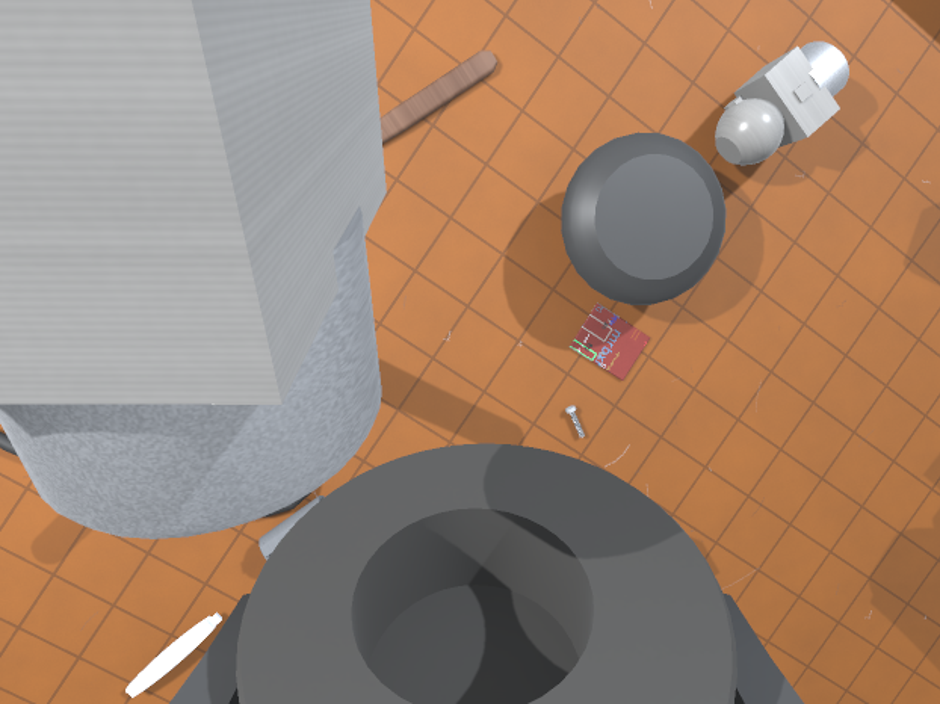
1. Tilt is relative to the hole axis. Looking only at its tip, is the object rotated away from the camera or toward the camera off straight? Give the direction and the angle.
Away from the camera, 4°

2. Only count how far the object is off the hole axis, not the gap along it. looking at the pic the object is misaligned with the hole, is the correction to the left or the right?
to the right

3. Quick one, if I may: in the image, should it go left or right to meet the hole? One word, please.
right
